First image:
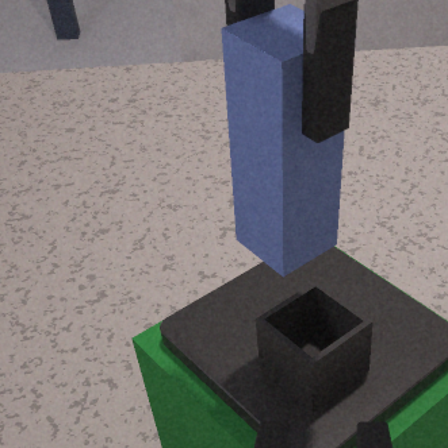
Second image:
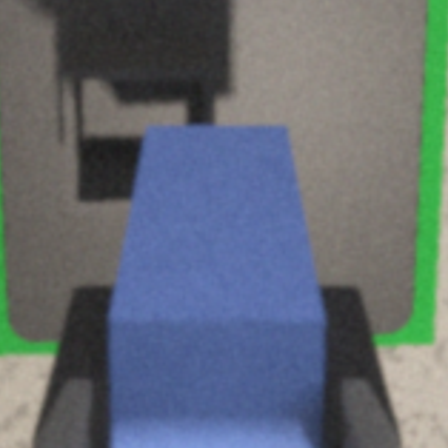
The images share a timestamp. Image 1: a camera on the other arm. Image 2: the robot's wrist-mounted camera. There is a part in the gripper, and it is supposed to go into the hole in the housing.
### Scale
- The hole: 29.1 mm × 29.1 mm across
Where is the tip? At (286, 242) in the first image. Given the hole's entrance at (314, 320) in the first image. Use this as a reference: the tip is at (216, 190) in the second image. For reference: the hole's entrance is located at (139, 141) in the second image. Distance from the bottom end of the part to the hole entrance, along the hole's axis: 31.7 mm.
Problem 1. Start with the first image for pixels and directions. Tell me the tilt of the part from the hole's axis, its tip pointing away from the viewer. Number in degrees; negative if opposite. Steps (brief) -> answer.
If it were straight, the part would be seen about 51° from end-on
It's seen about 49° from end-on
Its rear end leans 51 - 49 = 2° toward the viewer, so its tip points away from the viewer
So: 2
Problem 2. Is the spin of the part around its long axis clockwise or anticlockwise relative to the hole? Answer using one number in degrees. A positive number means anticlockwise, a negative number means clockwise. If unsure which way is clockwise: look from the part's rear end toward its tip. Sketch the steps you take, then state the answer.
Across its tip, its midline runs from (259, 258) to (312, 227)
Matched to the hole, that would run from (259, 258) to (312, 227)
So it's rolled about 0°
So: 0
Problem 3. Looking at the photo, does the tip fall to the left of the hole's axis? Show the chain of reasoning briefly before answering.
Tip at (286, 242), hole at (314, 320)
Gap along the axis ≈ 31.7 mm
Pushed straight in, it lands at (289, 300)
Its miss has a component of 24.2 px to the left
Scale that way ≈ 2.39 px/mm
Offset = 24.2 / 2.39 = 10.1 mm
So: Yes
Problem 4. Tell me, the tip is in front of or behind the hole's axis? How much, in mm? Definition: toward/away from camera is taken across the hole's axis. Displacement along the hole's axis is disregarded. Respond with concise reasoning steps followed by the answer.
The first image: tip at (286, 242), hole at (314, 320)
The second image: tip at (216, 190), hole at (139, 141)
Let g be the gap along the axis, d the offset away from the first image's camera, and s the offset to the right in the first image
s ≈ -10.1 mm
In the first image it looks 30.8 mm out along the axis: 0.7 g + 0.71 d + 0.02 s = 30.8
In the second image it looks 16.0 mm across the axis (right is positive): 0.79 d - 0.62 s = 16.0
Solving: g = 31.8 mm, d = 12.3 mm
So: 12.3 mm behind
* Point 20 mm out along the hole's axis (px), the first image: (313, 284)
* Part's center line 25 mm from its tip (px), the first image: (286, 191)
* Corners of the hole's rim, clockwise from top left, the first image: (264, 319), (315, 286), (364, 321), (312, 357)
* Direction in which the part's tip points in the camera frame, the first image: [-0.04, 0.70, 0.72]
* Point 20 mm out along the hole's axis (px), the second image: (138, 170)
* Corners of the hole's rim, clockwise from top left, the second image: (73, 80), (203, 79), (203, 200), (77, 202)
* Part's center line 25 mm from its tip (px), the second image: (216, 238)
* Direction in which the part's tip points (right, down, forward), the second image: [0.00, -0.25, 0.97]
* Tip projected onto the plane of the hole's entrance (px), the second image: (209, 142)
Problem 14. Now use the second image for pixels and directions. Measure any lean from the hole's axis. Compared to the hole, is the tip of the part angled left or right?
Right.
